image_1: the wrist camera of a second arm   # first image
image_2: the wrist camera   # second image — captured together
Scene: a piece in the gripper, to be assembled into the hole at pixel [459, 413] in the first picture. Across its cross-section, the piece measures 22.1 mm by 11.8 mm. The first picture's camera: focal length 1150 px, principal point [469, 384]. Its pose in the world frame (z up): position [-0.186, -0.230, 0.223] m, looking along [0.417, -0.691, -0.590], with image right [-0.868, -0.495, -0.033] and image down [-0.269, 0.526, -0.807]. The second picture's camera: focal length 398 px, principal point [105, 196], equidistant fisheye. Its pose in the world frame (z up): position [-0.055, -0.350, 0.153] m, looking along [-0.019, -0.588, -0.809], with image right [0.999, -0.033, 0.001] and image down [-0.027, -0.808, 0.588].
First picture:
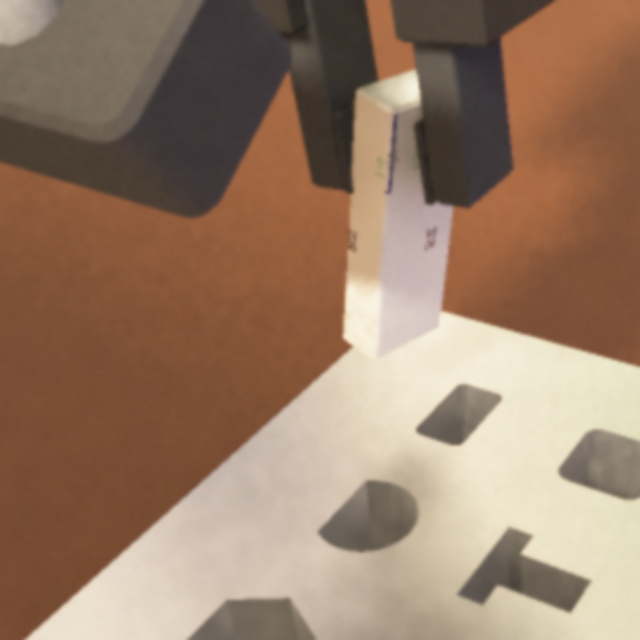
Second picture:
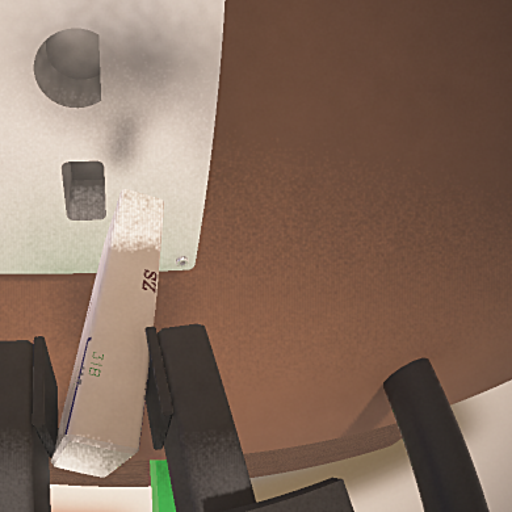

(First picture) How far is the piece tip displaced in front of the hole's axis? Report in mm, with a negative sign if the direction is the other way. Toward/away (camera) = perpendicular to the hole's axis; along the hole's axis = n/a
-3
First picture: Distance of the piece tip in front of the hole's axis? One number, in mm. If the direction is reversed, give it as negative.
-3
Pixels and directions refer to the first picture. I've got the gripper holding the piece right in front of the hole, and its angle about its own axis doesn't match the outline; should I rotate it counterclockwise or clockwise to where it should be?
Rotate it 15° counterclockwise.
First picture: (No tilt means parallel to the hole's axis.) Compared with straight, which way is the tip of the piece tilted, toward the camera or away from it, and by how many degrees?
Away from the camera, 5°
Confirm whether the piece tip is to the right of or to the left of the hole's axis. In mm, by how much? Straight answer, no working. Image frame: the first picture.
Left, 15 mm
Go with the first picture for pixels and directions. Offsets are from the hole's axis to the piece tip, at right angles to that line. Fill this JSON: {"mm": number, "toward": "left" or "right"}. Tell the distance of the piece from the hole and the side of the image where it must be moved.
{"mm": 15, "toward": "right"}
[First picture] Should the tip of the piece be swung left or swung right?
It should be swung right.
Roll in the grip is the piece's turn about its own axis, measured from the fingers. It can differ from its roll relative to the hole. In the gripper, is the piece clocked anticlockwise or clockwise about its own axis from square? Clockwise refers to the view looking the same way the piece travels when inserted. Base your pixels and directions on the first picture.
Clockwise
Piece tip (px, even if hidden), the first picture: [391, 333]
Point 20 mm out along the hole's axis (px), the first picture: [456, 348]
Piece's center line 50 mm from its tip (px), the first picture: [407, 151]
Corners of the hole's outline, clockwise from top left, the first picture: [459, 381], [506, 395], [459, 448], [411, 432]
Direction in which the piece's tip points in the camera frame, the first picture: [-0.11, 0.75, 0.65]
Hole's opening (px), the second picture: [84, 192]
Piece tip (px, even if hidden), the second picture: [132, 222]
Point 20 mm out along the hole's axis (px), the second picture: [81, 231]
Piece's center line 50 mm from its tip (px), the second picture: [103, 388]
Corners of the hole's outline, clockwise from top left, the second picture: [60, 162], [104, 160], [106, 219], [67, 220]
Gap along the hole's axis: 23 mm
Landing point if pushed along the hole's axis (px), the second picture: [128, 176]
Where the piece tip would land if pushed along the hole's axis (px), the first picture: [398, 409]
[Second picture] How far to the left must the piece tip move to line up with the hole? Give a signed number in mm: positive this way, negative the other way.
15
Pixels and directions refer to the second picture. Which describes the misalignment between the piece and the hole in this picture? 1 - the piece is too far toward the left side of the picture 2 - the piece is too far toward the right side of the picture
2
